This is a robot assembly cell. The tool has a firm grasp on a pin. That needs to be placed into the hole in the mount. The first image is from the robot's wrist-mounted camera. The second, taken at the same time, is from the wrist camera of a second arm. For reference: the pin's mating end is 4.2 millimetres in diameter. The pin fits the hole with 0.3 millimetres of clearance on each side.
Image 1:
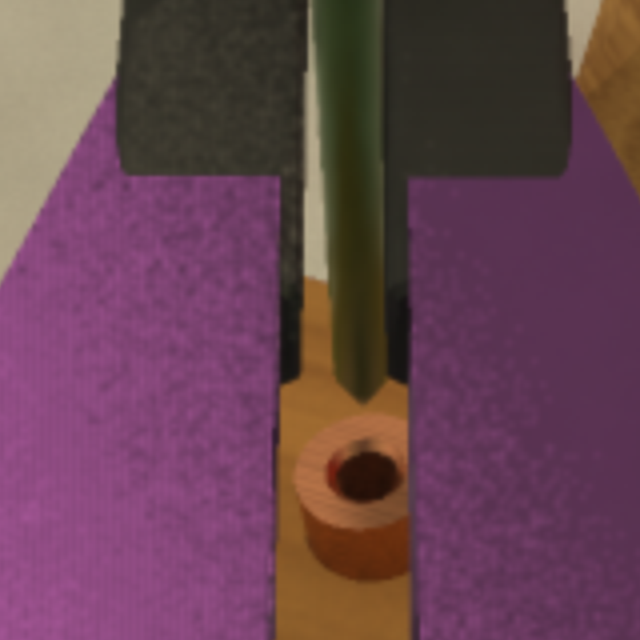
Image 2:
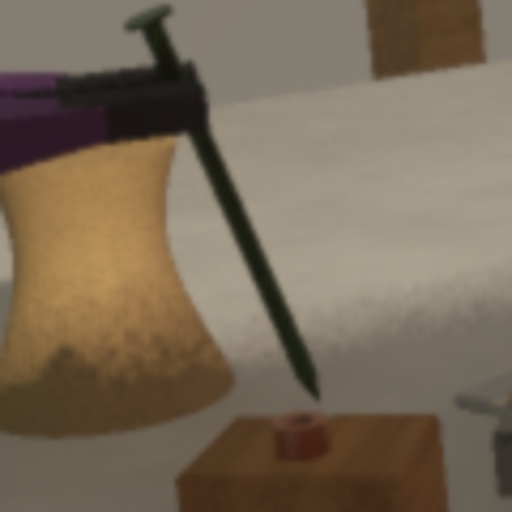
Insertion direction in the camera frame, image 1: [0.12, 0.77, 0.63]
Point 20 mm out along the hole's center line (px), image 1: (329, 286)
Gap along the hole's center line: 3.0 mm
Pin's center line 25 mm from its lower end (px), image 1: (357, 252)
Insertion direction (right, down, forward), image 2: [0.10, 0.98, 0.15]
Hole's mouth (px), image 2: (299, 420)
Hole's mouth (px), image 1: (366, 470)
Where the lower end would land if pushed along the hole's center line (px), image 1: (368, 428)
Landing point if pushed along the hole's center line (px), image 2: (320, 417)

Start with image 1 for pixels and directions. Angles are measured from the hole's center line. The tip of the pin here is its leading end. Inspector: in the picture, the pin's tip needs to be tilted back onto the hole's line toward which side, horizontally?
Right

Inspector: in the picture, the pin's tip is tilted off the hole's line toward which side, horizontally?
Left

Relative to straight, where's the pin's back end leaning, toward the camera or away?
It's leaning toward the camera.

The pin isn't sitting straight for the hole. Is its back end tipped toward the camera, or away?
Toward

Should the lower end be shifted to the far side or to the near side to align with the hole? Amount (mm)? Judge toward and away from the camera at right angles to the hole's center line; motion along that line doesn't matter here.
Near side, 3.9 mm

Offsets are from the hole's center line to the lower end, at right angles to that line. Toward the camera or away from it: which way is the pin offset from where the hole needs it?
Away
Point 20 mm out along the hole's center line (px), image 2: (288, 316)
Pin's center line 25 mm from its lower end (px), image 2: (267, 287)
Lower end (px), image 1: (363, 402)
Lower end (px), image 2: (318, 401)
